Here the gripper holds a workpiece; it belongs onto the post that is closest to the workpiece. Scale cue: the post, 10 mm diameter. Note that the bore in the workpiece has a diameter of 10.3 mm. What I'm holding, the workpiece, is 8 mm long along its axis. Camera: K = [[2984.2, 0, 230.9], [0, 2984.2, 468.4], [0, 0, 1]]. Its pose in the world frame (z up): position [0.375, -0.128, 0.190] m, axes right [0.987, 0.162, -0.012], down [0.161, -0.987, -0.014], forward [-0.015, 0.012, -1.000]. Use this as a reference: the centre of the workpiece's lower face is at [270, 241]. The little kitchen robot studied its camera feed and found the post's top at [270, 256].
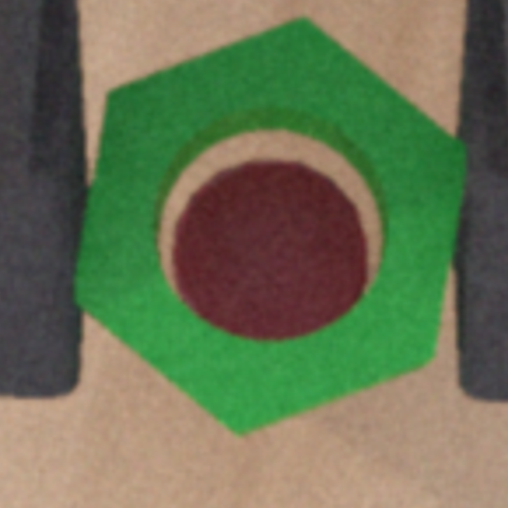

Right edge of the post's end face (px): [367, 256]
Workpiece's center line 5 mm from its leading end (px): [270, 231]
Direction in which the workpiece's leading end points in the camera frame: [0.01, 0.01, 1.00]

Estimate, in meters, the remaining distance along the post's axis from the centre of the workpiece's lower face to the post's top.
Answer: Can't tell exactly when looking along the axis: probably 0.0010 to 0.0160 m. A look from the side would help.
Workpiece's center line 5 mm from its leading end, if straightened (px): [270, 231]
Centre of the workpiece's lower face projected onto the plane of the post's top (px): [270, 256]

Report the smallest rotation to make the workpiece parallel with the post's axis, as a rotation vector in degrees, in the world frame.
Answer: [0, 0, 0]

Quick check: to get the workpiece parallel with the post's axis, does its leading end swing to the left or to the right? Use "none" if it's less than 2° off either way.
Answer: none

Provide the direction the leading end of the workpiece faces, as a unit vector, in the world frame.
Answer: [0.00, 0.00, -1.00]
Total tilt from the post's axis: 0°
